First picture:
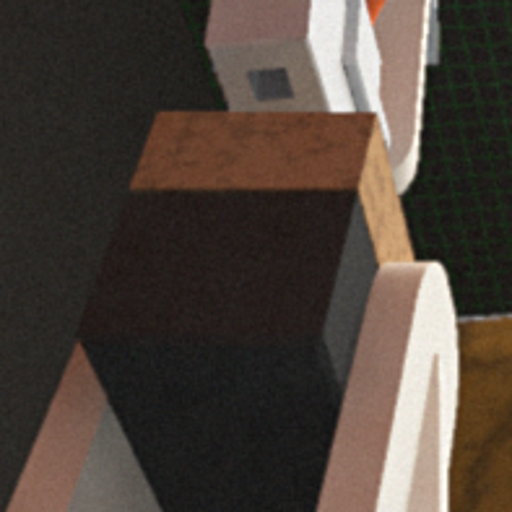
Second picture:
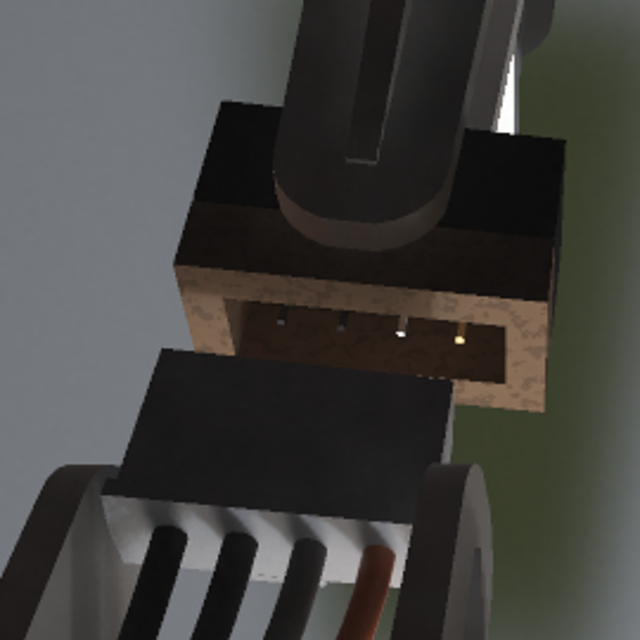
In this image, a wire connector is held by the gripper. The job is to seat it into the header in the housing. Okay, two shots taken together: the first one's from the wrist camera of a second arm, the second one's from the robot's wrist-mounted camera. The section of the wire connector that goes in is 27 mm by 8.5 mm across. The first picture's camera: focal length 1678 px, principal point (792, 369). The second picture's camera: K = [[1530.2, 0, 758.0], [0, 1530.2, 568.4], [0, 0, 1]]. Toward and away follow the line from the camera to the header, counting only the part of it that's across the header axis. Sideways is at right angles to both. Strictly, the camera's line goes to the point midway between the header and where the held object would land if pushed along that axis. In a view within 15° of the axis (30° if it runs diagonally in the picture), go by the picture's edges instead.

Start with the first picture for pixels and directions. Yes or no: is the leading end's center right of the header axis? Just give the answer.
No

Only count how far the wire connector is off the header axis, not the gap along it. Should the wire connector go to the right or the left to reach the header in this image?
The right

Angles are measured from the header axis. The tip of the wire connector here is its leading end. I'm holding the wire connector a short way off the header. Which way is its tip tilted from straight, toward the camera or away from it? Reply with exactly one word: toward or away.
toward

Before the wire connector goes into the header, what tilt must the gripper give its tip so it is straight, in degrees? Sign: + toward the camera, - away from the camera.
-3°
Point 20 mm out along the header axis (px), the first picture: (355, 117)
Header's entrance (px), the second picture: (369, 342)
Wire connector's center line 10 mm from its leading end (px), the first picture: (305, 91)
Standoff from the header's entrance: 9 mm

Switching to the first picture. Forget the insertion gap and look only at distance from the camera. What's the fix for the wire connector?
Move it away from the camera.

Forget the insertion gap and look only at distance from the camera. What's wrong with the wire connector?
Too close to the camera.
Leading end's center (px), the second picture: (312, 394)

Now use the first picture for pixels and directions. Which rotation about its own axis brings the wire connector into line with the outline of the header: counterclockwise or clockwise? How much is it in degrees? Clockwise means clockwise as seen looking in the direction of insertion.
2 degrees counterclockwise

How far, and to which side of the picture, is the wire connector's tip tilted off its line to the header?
6° to the right

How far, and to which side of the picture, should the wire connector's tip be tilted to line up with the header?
6° to the left
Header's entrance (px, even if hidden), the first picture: (316, 270)
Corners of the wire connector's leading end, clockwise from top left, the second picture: (162, 345), (454, 378), (453, 439), (173, 410)
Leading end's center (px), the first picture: (297, 163)
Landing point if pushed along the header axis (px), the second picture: (328, 321)

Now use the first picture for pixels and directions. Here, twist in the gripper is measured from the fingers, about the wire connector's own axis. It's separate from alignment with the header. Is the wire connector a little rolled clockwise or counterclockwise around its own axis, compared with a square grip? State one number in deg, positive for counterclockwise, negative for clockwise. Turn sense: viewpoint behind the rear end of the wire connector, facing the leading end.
-9
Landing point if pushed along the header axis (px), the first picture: (276, 238)
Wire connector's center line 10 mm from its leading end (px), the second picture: (294, 469)
